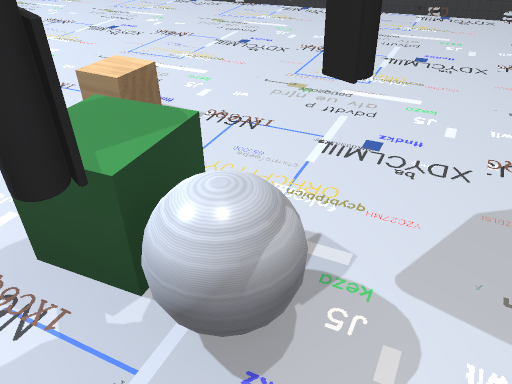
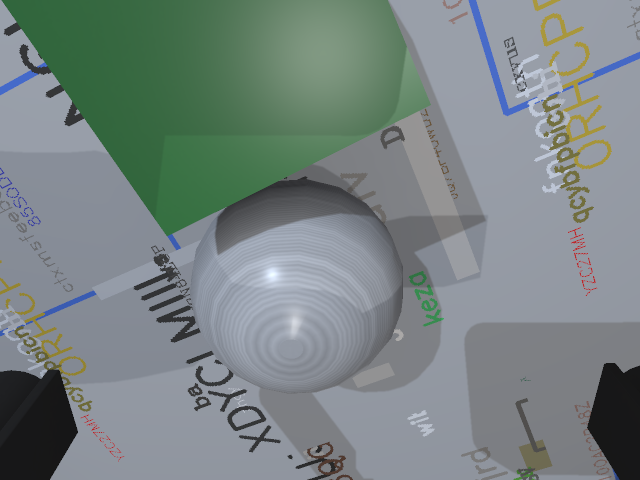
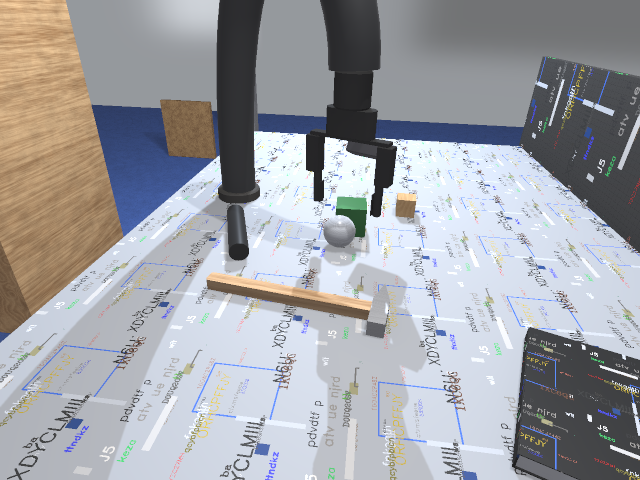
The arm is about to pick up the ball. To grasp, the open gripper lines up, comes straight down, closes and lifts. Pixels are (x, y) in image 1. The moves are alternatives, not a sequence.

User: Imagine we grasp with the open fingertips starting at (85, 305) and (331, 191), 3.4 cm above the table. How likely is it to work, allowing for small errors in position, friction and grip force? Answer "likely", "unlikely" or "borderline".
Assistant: likely

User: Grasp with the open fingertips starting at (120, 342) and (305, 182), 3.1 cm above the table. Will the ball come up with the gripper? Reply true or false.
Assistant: true
